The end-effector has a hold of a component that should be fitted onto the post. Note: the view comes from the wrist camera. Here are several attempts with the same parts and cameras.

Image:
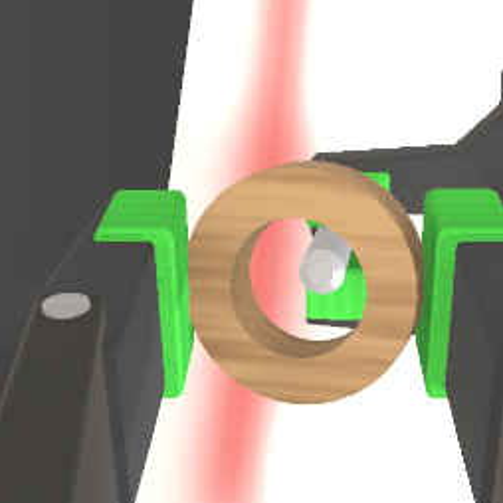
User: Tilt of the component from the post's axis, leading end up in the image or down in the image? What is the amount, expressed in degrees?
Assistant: 1° down

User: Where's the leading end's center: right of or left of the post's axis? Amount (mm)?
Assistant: 0.0 mm

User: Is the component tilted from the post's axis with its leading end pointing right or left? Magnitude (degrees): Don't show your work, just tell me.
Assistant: 10° right

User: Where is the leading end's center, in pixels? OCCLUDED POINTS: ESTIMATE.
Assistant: [313, 275]

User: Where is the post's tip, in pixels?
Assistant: [321, 274]

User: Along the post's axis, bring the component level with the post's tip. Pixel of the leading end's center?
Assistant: [321, 256]

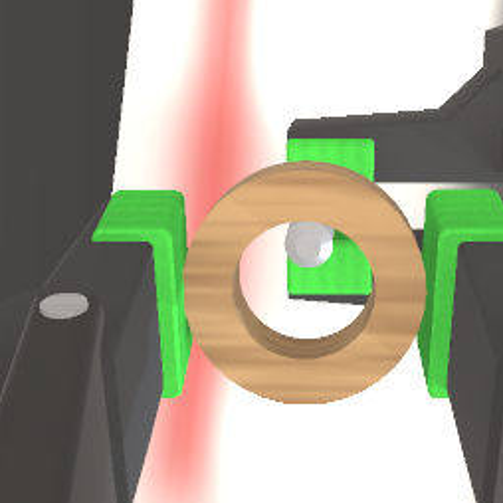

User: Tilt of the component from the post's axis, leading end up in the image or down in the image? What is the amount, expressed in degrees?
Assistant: 0°

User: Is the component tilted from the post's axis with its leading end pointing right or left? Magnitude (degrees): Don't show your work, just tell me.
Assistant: 0°

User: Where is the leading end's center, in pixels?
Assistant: [306, 274]

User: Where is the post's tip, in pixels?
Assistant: [308, 246]

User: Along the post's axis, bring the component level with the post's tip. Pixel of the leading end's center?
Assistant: [308, 263]

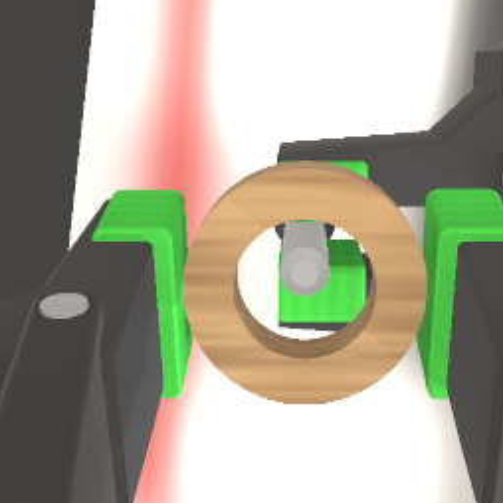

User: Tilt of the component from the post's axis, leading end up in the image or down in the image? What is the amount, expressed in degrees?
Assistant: 0°

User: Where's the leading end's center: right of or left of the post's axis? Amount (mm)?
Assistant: 0.0 mm

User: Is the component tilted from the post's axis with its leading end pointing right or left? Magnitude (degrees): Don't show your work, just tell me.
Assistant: 0°

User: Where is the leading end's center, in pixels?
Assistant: [304, 275]

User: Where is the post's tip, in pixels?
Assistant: [304, 274]

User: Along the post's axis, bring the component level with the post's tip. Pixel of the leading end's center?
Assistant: [304, 274]

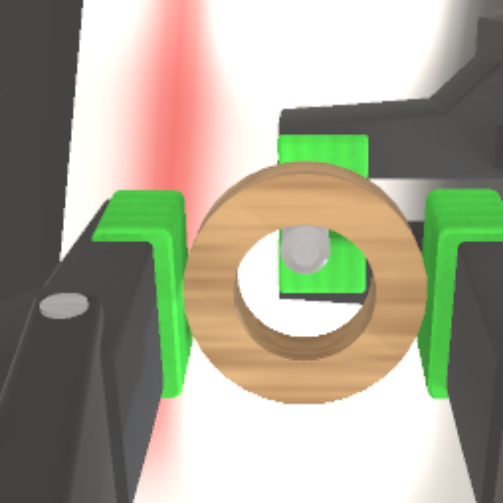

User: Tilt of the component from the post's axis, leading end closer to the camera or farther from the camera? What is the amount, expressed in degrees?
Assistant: 0°

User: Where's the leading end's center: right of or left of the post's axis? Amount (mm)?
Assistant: 0.1 mm left

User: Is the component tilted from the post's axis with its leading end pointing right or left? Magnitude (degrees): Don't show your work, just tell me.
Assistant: 0°

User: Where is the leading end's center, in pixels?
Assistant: [304, 274]

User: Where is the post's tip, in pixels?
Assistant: [305, 253]

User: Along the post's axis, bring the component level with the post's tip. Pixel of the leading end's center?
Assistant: [304, 269]

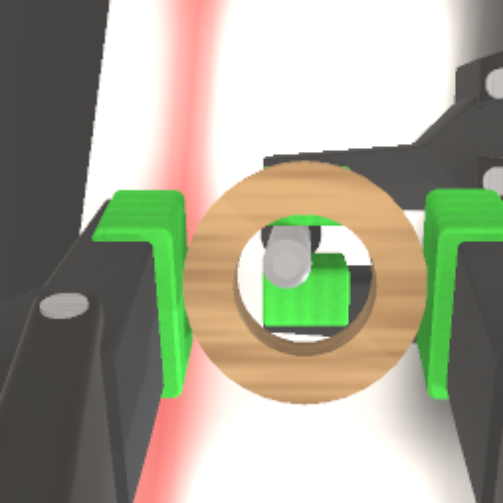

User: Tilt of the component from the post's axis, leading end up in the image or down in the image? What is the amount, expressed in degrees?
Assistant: 0°

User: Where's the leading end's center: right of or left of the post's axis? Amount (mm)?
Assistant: 2.6 mm right

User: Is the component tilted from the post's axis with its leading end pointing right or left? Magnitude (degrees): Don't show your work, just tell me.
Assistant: 0°

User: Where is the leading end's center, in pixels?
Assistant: [304, 276]

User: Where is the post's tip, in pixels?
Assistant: [286, 265]

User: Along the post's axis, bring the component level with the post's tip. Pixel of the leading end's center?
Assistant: [304, 273]

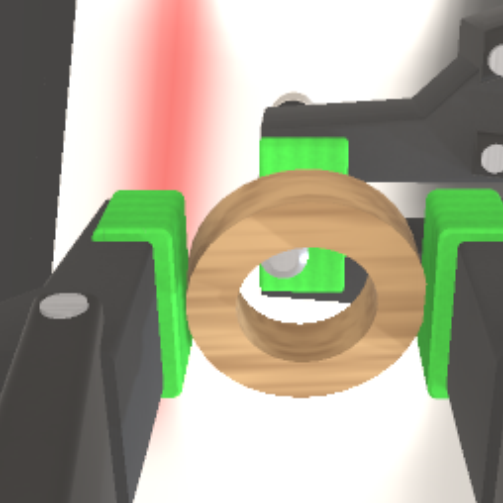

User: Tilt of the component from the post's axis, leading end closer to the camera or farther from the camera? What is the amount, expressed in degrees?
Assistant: 14° closer

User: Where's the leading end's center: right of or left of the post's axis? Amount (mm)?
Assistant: 2.8 mm right

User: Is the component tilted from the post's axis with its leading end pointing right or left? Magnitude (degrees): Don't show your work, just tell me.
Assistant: 5° left

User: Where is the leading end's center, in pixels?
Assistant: [302, 269]

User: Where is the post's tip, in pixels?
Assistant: [283, 259]

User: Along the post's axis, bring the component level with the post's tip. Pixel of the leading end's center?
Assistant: [302, 258]

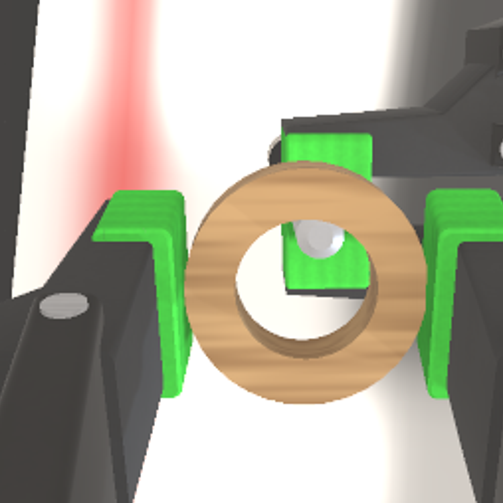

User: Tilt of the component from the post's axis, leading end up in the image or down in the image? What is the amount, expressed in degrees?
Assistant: 0°

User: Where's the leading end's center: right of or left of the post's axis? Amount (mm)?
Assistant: 3.1 mm left

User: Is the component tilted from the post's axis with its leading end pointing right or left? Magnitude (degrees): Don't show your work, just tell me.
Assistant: 0°

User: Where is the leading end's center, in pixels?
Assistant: [302, 275]

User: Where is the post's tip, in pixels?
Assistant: [321, 237]

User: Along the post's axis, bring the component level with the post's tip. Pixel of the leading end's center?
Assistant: [299, 262]
